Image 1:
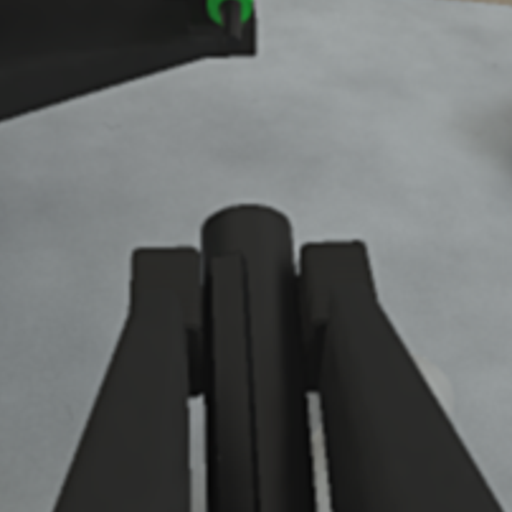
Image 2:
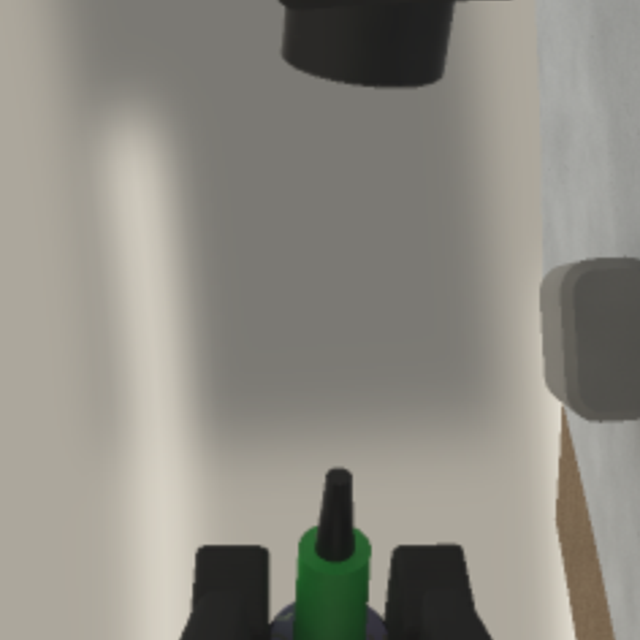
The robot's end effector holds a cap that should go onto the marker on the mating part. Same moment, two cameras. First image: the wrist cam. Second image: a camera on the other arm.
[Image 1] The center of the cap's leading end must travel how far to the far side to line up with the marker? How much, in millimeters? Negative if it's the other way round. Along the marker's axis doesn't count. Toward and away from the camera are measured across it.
-0.3
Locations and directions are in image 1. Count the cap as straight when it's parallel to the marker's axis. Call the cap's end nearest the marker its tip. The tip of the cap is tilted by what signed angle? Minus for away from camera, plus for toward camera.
+5°
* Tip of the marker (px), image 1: (232, 42)
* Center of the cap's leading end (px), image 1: (246, 230)
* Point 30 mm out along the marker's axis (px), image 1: (241, 157)
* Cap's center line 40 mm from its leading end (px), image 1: (261, 496)
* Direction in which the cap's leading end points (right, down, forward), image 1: [-0.02, -0.75, 0.66]
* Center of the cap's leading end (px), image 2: (362, 64)
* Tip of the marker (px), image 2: (339, 476)
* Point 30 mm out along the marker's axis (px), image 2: (351, 223)
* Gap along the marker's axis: 44.8 mm
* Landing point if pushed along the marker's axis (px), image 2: (342, 476)
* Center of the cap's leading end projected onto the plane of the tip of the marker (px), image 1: (232, 43)
